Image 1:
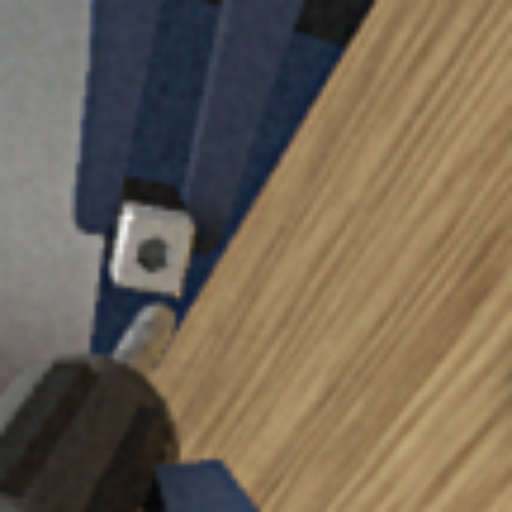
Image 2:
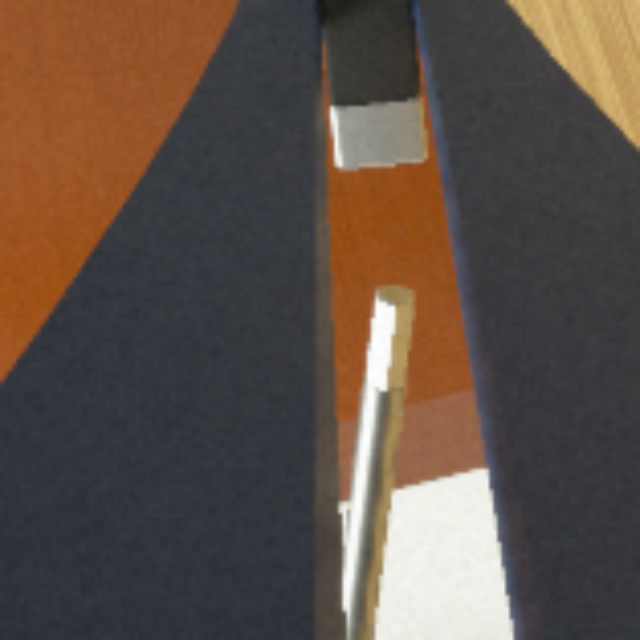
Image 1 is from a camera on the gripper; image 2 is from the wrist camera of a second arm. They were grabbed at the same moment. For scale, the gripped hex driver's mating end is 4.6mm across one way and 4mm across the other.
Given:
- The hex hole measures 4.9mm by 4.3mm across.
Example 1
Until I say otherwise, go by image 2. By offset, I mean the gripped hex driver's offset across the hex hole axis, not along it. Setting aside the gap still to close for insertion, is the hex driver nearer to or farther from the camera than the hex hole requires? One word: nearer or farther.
farther

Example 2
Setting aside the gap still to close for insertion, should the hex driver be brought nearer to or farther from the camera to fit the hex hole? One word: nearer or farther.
nearer

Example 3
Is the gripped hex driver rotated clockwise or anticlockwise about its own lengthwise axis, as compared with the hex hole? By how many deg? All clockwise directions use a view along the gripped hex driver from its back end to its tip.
Unclear from this view: probably between 6° clockwise and 25° anticlockwise. A closer look or another angle would help.
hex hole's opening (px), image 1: (153, 254)
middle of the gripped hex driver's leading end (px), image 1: (158, 320)
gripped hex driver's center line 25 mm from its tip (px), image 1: (128, 371)
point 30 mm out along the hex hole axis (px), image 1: (172, 313)
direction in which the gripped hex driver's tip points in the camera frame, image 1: [0.16, -0.27, 0.95]
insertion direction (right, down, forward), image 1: [-0.03, -0.30, 0.95]
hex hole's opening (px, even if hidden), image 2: (380, 146)
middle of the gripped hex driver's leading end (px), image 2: (395, 293)
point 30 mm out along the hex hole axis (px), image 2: (407, 413)
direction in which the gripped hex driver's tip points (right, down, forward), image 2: [0.12, -0.95, -0.28]
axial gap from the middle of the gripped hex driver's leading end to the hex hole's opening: 18.3 mm
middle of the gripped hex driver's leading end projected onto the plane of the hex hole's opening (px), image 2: (379, 130)
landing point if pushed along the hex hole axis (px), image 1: (148, 284)
